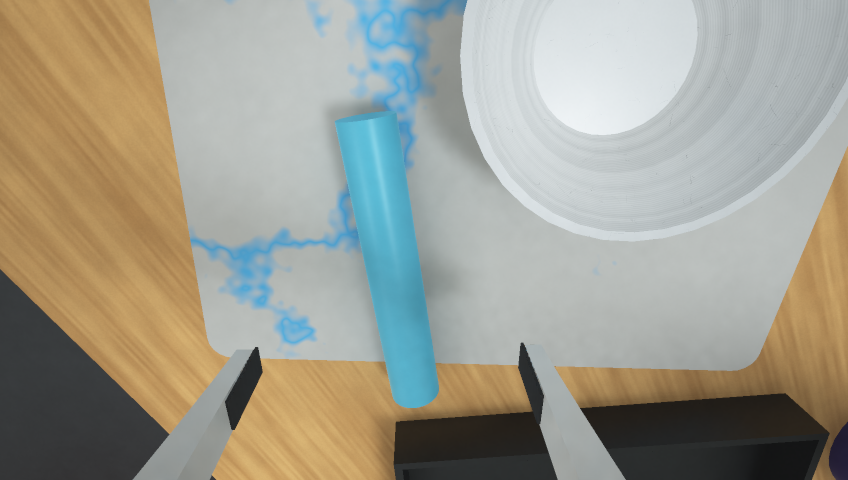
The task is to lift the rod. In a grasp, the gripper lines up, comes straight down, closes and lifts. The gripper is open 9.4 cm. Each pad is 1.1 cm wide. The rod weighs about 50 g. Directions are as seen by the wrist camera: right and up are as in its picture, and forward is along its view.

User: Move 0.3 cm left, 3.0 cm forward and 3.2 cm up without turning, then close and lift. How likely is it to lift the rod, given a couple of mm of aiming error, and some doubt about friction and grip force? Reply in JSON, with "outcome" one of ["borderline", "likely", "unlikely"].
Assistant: {"outcome": "likely"}

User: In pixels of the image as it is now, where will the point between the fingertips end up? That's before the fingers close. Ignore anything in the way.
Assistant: [389, 265]

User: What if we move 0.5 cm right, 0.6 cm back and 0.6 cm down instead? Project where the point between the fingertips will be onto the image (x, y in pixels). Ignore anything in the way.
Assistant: [402, 379]
